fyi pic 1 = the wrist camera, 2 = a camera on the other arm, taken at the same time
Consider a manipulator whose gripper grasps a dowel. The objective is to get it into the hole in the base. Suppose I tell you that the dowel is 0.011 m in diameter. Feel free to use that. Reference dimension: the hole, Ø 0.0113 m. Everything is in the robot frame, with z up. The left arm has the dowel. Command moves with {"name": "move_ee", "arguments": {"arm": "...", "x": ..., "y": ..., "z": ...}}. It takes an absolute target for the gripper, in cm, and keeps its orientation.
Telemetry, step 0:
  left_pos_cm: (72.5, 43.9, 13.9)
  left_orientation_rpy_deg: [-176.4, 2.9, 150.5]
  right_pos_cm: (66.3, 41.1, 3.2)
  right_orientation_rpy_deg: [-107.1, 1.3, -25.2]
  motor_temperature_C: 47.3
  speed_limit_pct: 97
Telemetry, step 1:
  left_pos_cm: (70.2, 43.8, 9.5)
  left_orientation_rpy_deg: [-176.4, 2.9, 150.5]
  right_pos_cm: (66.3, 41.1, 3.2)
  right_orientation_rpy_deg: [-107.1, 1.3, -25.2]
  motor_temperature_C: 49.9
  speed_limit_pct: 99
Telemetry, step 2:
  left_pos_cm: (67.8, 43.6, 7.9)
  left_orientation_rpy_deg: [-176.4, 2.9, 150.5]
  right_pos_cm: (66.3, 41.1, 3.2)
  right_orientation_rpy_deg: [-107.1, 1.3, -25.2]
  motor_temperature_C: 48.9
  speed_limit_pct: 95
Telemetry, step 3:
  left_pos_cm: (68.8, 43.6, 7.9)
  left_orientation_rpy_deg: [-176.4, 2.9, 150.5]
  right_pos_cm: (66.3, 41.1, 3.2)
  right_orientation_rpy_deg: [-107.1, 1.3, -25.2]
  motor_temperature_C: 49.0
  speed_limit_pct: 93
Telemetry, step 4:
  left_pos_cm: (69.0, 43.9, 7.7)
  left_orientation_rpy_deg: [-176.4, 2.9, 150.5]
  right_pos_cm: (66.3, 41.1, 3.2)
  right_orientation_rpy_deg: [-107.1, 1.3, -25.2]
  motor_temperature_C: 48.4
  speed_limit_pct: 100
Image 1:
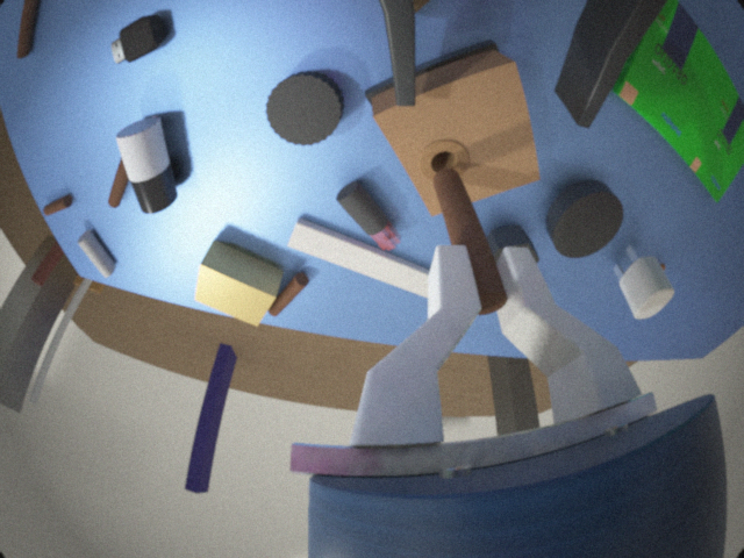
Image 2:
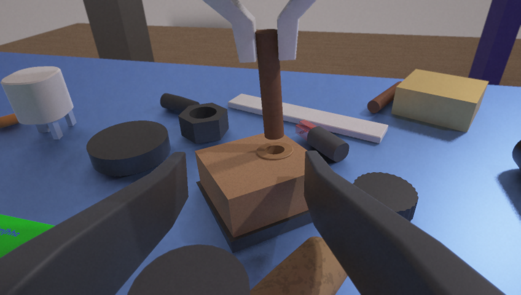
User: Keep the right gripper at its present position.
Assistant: {"name": "move_ee", "arguments": {"arm": "right", "x": 66.3, "y": 41.1, "z": 3.2}}
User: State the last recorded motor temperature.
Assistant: 48.4 C
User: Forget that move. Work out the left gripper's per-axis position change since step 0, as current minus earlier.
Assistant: (-3.5, 0.0, -6.2)
